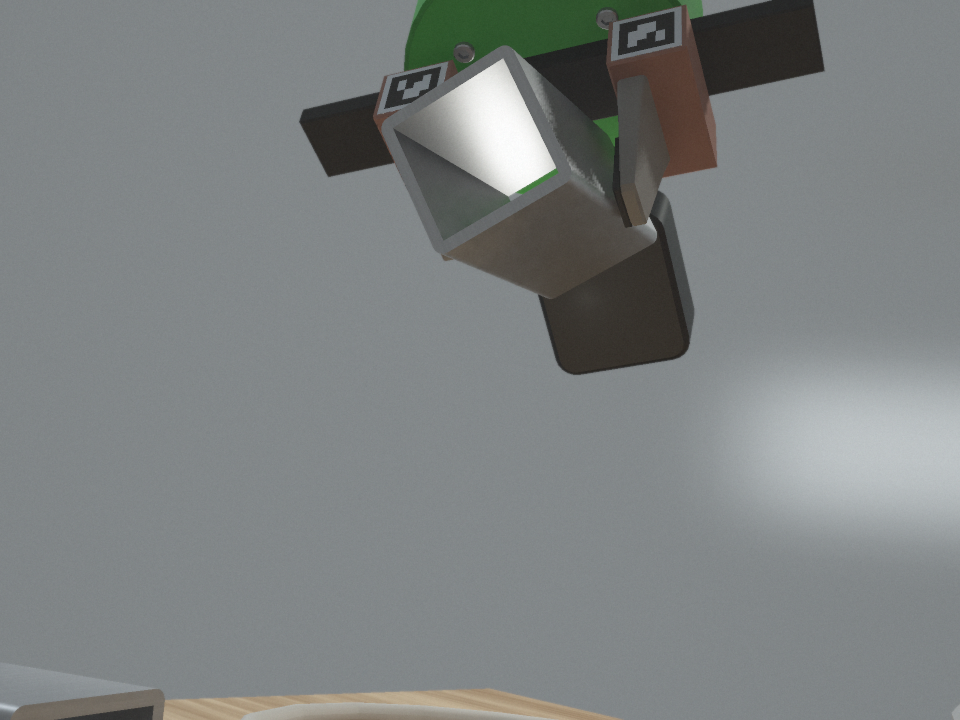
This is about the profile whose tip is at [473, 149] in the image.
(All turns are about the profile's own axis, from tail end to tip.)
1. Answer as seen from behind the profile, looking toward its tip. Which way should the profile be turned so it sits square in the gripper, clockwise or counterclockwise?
Counterclockwise
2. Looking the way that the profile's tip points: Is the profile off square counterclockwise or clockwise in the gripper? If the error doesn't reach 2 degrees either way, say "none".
Clockwise
